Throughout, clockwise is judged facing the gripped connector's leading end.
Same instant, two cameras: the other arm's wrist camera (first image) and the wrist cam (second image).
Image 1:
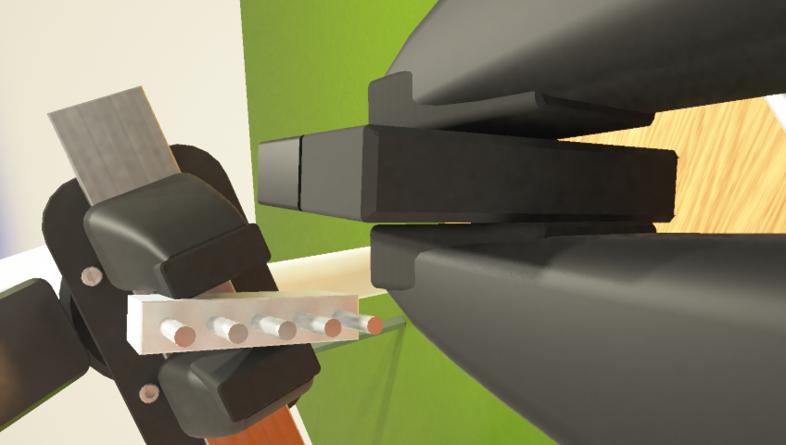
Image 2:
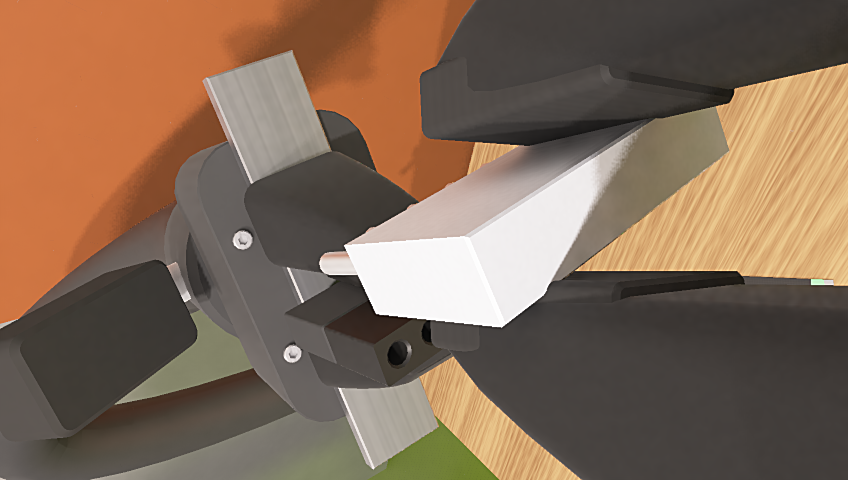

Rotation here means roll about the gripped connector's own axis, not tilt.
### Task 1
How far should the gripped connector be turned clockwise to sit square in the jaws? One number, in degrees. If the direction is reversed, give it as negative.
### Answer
-25.1

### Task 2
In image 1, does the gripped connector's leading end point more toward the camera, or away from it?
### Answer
Toward
